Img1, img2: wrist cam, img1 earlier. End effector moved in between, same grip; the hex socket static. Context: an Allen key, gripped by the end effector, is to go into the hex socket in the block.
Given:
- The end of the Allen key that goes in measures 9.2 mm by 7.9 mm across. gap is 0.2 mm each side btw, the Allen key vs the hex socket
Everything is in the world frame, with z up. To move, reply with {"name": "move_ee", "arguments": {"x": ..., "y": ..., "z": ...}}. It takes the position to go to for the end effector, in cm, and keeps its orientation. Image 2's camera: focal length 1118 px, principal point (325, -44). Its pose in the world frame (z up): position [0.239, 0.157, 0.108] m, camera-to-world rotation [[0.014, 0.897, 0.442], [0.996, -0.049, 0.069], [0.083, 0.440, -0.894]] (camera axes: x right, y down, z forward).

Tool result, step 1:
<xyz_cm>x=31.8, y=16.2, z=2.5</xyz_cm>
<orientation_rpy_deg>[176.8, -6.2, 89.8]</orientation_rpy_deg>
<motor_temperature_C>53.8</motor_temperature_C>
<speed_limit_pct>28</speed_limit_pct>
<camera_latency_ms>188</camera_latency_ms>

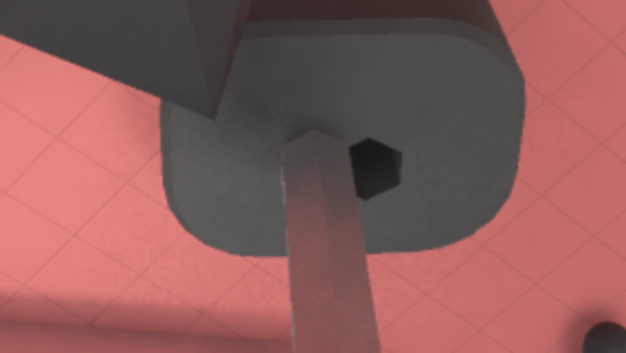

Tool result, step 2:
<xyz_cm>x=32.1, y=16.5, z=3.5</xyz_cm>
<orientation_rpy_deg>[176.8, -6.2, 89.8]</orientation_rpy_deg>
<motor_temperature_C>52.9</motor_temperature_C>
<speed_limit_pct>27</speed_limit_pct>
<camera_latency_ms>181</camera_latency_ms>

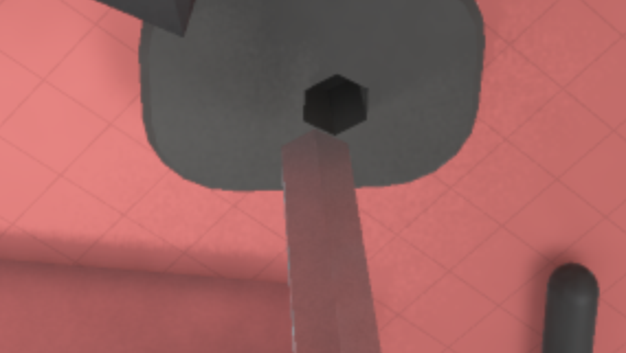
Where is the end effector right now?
x=32.1, y=16.5, z=3.5

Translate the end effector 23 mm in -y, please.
{"name": "move_ee", "arguments": {"x": 32.1, "y": 14.2, "z": 3.5}}

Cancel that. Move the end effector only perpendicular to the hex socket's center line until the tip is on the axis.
{"name": "move_ee", "arguments": {"x": 32.1, "y": 16.9, "z": 3.5}}
